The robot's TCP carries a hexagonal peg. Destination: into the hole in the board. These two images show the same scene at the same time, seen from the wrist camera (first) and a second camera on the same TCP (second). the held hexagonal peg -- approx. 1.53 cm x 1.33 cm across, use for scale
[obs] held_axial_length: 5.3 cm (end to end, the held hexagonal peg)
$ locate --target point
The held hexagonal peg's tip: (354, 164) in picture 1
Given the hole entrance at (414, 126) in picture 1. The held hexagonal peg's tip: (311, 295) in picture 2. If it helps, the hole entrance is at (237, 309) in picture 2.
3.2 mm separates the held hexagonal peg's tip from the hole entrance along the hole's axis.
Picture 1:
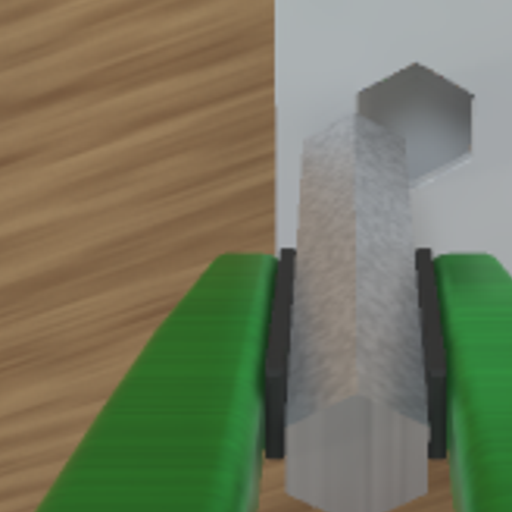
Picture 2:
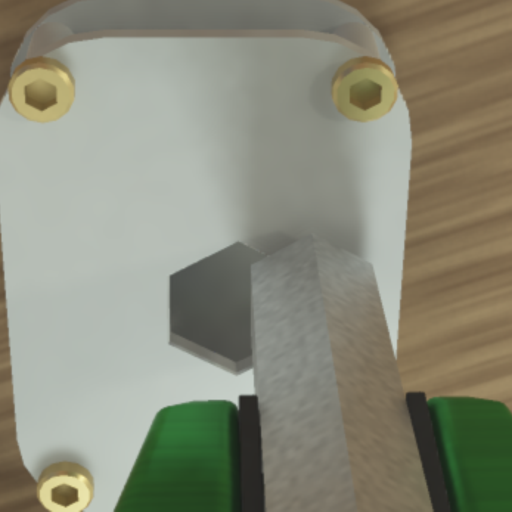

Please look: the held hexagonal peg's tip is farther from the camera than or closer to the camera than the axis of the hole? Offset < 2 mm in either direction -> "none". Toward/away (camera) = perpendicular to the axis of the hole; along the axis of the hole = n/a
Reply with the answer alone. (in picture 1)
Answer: Farther

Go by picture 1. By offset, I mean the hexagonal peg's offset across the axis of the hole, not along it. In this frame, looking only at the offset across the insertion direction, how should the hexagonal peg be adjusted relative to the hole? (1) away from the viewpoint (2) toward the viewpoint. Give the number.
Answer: 2

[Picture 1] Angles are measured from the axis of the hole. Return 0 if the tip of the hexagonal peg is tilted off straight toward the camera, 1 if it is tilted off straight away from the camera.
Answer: 0

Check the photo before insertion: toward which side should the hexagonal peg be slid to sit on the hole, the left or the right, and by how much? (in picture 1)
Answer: The right, 8.2 mm

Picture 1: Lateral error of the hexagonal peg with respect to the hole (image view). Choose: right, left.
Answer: Left

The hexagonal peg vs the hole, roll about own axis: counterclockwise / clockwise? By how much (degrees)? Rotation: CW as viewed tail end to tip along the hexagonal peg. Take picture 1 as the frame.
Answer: 1 deg counterclockwise

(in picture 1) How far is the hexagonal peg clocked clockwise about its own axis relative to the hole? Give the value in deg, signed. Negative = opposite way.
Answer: -1
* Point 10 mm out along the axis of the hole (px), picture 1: (418, 159)
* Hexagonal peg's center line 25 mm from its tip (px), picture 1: (355, 279)
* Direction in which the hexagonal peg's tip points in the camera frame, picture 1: [-0.01, -0.35, 0.94]
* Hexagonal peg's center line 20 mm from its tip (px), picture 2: (325, 394)
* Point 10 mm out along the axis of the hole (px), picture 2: (239, 362)
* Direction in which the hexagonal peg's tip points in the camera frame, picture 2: [-0.02, -0.36, 0.93]
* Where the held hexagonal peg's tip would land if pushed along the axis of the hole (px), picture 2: (308, 279)
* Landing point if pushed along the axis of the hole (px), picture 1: (354, 154)

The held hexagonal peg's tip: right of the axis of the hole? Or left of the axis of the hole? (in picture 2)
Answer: Right
